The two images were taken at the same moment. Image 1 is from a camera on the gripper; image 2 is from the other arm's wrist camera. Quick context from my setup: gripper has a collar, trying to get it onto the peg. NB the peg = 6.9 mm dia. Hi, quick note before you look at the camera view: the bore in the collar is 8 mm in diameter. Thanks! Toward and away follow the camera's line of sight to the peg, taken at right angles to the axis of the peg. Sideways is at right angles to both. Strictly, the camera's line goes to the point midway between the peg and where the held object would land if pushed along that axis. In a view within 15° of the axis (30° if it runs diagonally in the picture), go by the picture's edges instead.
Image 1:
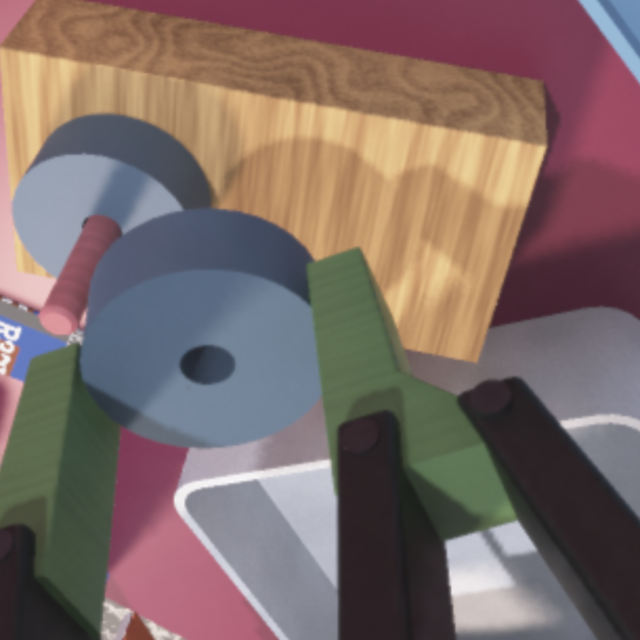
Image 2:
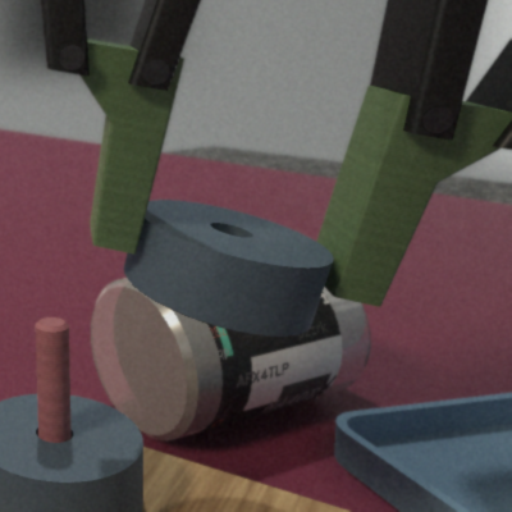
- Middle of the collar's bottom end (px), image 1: [207, 299]
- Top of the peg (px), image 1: [56, 323]
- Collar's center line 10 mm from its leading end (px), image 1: [207, 346]
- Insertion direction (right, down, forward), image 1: [0.18, -0.59, 0.79]
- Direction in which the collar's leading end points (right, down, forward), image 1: [-0.05, -0.58, 0.82]
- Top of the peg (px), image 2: [52, 321]
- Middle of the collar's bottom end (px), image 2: [213, 292]
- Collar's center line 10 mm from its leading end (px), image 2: [226, 247]
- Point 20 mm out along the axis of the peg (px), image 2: [49, 229]
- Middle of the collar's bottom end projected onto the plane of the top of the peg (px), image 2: [212, 318]
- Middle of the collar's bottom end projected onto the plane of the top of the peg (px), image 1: [215, 275]
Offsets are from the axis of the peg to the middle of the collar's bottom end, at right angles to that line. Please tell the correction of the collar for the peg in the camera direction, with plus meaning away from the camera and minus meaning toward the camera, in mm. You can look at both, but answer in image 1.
+25.0 mm
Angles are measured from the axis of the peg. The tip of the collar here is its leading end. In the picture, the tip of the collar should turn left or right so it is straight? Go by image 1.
right
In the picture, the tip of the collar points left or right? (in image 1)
left
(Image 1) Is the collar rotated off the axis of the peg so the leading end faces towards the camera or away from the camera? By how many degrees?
6 deg away
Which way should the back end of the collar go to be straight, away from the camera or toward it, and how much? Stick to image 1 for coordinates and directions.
Away from the camera, 6 degrees.
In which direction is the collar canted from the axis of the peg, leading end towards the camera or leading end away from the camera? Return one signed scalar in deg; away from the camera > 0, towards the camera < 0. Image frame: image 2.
2
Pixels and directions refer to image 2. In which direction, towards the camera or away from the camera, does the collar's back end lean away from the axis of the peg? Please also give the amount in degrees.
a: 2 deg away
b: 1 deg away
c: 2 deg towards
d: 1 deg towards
c
